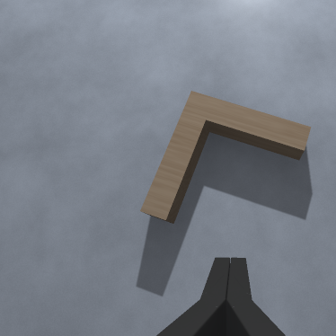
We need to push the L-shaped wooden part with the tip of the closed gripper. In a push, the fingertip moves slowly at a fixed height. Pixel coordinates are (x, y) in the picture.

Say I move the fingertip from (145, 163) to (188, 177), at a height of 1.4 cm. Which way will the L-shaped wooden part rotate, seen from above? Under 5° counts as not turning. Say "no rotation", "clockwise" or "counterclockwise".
counterclockwise

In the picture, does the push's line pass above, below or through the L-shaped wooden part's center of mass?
Below it

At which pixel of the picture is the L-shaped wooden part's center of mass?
(216, 144)

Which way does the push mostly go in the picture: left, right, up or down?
right
